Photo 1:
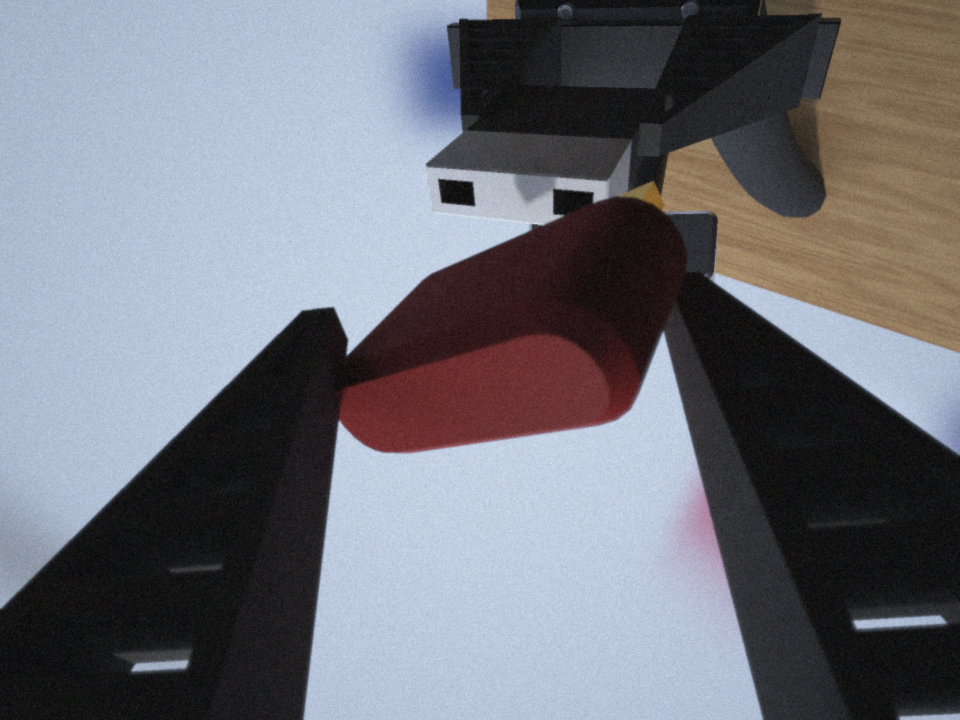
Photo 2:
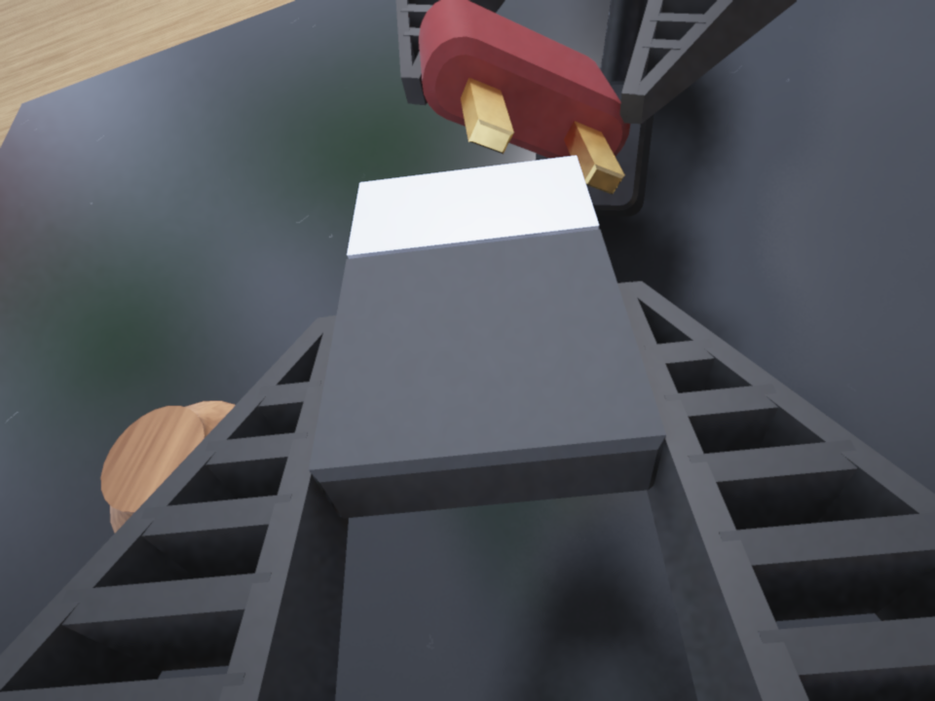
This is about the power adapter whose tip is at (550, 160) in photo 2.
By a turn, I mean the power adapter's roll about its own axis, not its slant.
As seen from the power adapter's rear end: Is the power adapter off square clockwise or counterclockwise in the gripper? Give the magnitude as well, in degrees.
28° counterclockwise

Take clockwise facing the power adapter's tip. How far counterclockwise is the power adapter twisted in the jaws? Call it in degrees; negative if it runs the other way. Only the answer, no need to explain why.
-28

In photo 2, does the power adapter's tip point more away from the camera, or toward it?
toward

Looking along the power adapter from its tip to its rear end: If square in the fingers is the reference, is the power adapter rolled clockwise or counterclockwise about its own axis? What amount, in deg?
28° clockwise
